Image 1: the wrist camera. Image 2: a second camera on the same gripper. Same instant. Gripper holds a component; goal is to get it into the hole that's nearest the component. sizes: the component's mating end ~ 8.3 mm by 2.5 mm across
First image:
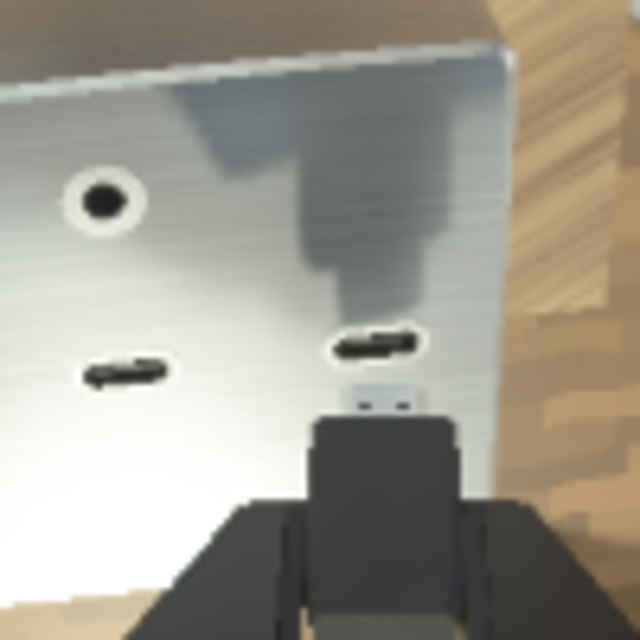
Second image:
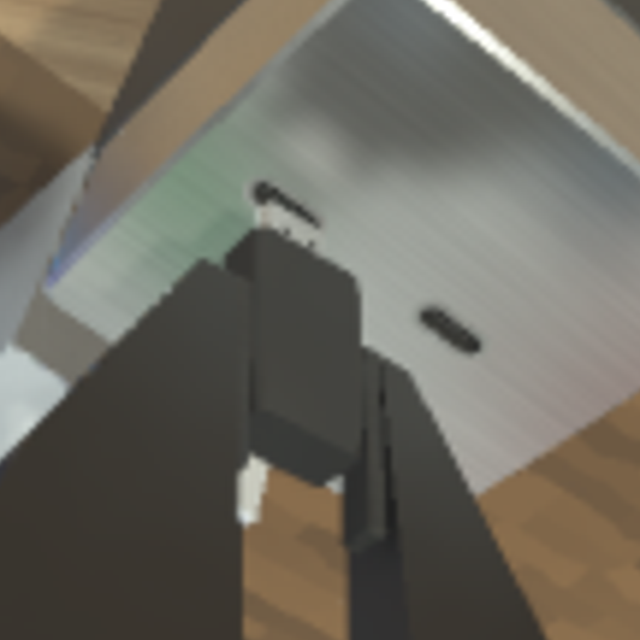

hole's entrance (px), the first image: (376, 345)
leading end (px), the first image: (384, 391)
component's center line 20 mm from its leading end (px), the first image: (384, 541)
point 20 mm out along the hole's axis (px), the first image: (412, 480)
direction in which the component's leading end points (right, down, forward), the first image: [0.00, -0.67, 0.74]
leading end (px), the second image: (291, 222)
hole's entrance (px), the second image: (284, 209)
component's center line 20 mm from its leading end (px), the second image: (290, 360)
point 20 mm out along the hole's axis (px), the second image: (253, 328)
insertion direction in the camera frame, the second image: [0.15, -0.61, 0.78]
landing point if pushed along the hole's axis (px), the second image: (297, 197)
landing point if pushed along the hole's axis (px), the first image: (376, 363)

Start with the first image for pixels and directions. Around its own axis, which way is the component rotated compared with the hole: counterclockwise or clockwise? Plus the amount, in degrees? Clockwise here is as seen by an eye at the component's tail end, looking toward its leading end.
0°

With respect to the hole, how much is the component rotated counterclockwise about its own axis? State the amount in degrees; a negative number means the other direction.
0

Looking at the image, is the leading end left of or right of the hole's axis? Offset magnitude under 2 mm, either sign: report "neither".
neither

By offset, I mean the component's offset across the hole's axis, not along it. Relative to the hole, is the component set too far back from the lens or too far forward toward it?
Too far back from the lens, 2.2 mm.

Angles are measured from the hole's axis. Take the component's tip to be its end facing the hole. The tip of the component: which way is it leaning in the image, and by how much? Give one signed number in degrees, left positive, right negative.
-10°

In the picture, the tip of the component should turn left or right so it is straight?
left

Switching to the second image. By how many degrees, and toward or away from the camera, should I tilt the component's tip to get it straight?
2 degrees, away from the camera.
